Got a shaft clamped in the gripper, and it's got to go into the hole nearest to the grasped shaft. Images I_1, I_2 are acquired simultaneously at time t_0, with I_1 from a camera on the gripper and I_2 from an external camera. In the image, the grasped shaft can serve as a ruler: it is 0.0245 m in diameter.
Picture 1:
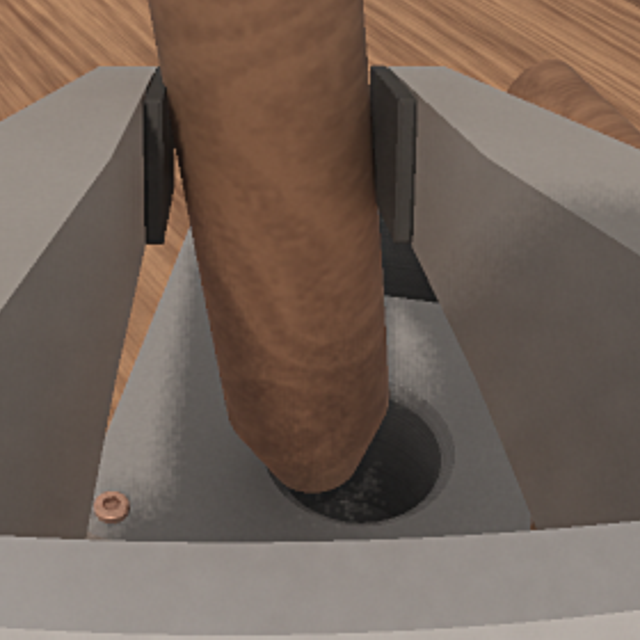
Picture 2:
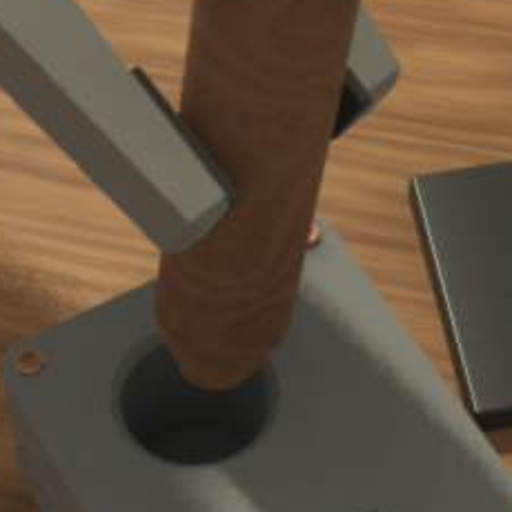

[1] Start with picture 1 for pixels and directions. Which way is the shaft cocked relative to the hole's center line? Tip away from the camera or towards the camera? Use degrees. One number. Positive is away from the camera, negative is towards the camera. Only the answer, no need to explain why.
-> -1
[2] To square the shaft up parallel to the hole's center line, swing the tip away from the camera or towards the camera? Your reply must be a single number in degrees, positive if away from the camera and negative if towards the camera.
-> 1
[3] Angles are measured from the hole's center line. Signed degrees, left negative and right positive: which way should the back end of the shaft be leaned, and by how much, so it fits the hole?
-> +8°
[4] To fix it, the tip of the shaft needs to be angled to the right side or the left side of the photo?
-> It needs to be angled to the left side.
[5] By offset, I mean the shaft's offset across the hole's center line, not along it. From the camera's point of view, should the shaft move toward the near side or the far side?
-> Toward the far side.
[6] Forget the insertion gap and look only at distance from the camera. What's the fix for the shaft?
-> Move it away from the camera.
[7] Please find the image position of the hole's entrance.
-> (359, 448)
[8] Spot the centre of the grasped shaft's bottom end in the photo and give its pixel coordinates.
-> (315, 458)
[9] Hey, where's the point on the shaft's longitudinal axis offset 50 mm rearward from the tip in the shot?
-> (284, 217)
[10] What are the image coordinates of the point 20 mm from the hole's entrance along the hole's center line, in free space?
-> (370, 366)
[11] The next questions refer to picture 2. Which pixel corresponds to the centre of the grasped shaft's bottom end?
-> (214, 359)
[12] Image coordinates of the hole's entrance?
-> (194, 395)
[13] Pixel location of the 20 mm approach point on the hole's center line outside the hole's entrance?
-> (191, 333)
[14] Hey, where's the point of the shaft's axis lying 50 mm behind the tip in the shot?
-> (245, 176)
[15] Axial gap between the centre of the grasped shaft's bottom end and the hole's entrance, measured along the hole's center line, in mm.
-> 1 mm
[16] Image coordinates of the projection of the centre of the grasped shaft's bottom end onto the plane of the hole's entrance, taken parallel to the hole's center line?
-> (214, 362)
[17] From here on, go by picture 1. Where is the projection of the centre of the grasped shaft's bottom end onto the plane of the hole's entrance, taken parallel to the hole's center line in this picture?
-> (314, 462)
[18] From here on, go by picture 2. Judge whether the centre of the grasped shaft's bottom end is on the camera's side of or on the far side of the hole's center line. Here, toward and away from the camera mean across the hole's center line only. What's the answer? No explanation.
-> far side
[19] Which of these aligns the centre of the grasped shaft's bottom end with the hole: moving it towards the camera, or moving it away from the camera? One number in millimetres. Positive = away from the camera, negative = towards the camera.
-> -7
